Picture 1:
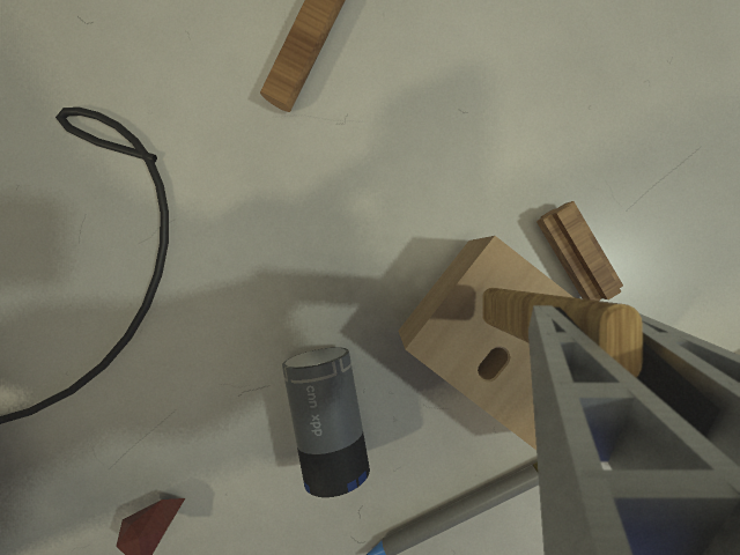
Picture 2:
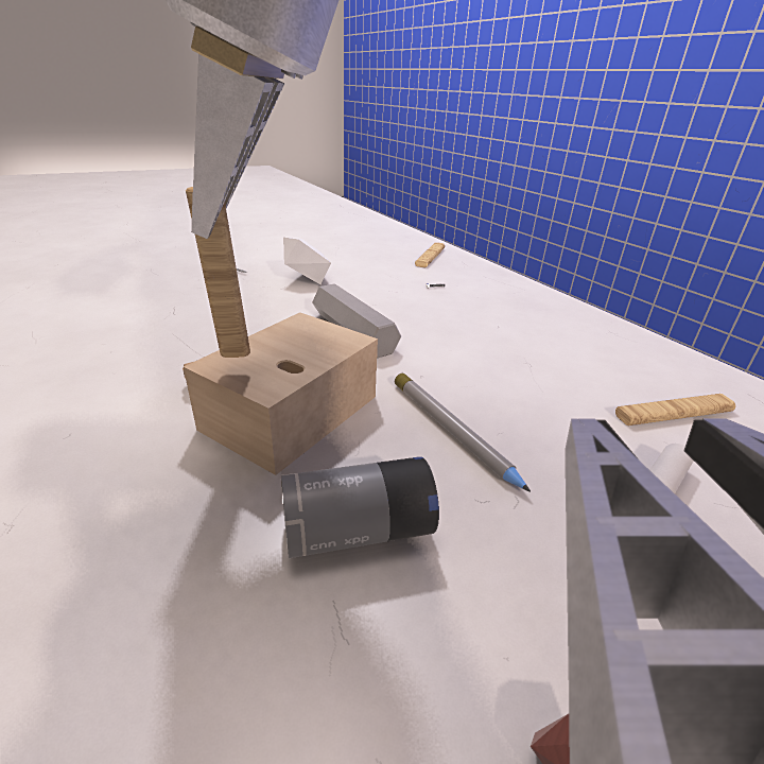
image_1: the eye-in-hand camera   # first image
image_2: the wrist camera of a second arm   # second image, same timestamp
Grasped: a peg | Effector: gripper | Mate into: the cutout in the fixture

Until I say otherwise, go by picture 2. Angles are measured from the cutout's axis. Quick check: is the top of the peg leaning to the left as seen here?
Yes.

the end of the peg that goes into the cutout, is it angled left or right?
right

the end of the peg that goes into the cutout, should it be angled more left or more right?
left

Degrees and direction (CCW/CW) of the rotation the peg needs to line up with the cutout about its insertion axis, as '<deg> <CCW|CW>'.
37.8 CW

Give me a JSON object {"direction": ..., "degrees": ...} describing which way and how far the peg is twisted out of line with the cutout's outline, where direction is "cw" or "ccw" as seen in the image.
{"direction": "ccw", "degrees": 37.8}

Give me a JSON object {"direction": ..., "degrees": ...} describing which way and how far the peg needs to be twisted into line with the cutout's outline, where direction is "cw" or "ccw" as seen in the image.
{"direction": "cw", "degrees": 37.8}

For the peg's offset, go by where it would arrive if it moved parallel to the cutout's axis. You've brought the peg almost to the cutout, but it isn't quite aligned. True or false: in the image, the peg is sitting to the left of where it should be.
True
